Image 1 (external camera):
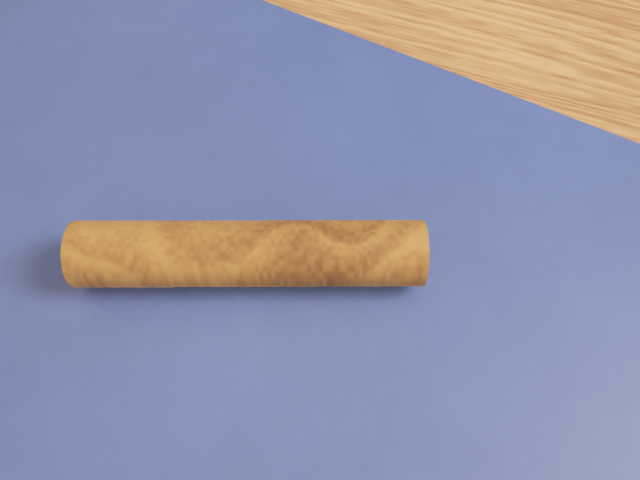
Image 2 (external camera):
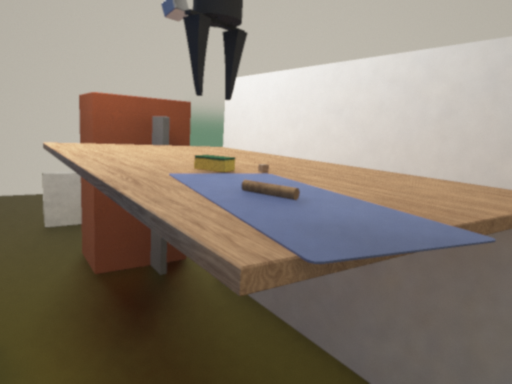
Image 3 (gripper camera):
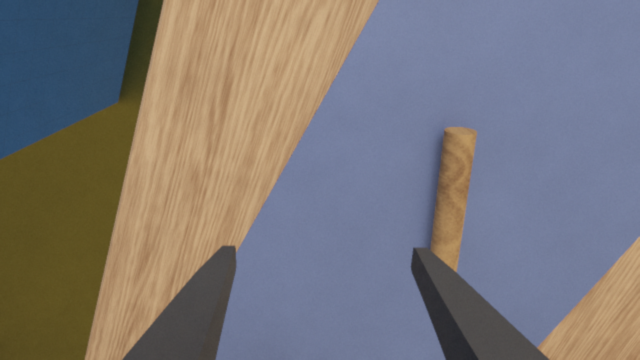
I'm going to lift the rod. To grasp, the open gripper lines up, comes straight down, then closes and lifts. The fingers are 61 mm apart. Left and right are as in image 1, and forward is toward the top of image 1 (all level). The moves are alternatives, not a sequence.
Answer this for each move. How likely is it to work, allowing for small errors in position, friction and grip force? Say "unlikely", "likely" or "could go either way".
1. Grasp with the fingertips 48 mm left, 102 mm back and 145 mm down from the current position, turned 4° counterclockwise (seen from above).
could go either way
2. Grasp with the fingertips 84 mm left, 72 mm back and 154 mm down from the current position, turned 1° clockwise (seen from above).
unlikely
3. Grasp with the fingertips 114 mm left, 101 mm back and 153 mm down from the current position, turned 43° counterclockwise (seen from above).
unlikely
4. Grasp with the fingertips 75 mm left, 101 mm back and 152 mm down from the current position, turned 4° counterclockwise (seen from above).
likely
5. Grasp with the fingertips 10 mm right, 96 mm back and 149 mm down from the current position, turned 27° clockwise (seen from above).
unlikely
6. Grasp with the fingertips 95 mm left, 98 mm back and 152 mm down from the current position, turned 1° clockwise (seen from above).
likely
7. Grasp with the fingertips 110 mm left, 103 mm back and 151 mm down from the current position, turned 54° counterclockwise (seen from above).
unlikely
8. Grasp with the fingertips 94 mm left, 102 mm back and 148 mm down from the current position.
likely
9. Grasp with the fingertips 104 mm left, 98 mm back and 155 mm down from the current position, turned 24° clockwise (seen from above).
unlikely
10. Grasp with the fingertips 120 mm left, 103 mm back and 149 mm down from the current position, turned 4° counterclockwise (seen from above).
unlikely
